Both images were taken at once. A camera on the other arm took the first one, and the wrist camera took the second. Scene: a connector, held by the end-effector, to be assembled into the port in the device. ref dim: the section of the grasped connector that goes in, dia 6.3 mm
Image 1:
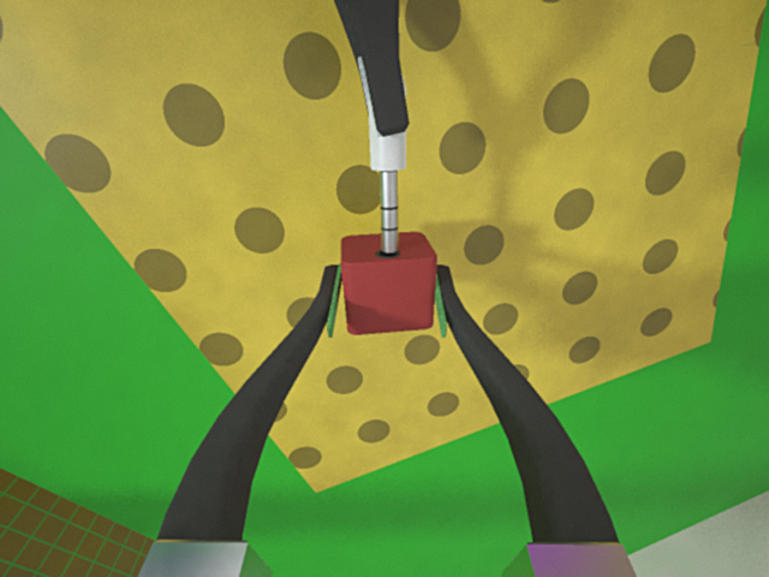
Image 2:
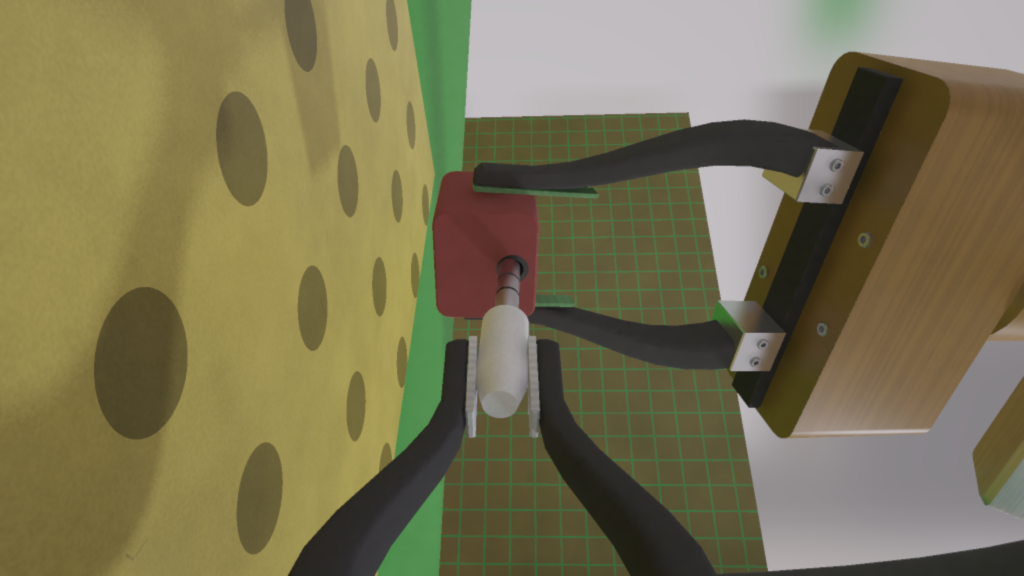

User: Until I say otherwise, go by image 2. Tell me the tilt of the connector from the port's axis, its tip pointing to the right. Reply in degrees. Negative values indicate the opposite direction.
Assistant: +2
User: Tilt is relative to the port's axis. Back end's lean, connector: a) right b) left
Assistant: b
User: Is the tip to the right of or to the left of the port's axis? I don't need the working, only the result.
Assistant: left
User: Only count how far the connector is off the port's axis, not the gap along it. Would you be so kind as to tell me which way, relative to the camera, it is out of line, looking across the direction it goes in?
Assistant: Toward the camera
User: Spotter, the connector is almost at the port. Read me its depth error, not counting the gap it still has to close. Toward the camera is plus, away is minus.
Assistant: +1.1 mm
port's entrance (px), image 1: (387, 253)
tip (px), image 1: (390, 251)
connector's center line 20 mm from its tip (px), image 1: (389, 198)
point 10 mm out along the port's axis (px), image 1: (387, 227)
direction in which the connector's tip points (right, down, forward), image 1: [0.03, 0.89, 0.45]
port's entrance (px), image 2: (512, 269)
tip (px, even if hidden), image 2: (509, 266)
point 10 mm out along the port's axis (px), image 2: (512, 286)
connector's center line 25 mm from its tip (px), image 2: (506, 313)
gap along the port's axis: 0.2 mm
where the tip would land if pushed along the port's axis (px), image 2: (509, 266)
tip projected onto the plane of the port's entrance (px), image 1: (390, 252)
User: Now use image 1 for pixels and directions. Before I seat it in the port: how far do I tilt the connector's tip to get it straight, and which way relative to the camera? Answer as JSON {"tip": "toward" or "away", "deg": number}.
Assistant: {"tip": "away", "deg": 2}
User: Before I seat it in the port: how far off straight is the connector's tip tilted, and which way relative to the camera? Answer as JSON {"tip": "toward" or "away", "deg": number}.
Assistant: {"tip": "toward", "deg": 2}
